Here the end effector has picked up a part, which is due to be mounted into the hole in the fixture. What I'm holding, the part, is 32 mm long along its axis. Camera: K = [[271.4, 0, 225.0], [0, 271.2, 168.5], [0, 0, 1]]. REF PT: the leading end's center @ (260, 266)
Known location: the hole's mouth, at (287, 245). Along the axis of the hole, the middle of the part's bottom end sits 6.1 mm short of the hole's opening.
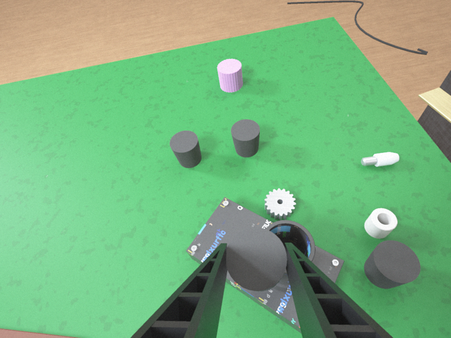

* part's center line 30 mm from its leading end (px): (255, 258)
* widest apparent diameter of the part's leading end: 47 px
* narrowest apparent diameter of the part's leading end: 44 px
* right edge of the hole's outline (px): (311, 248)
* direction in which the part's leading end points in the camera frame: [0.19, 0.46, 0.87]
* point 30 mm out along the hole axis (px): (290, 227)
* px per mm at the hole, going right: 1.6
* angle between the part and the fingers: 33 degrees
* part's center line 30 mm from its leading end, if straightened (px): (259, 251)
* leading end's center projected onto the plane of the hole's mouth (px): (260, 269)
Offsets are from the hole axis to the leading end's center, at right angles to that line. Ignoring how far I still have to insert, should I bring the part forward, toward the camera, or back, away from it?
I should bring it back.
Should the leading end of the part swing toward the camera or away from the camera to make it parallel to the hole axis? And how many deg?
toward, 7 degrees
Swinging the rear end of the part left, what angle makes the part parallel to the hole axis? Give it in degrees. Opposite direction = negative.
-3
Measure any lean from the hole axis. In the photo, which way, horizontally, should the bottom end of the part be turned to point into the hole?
Left
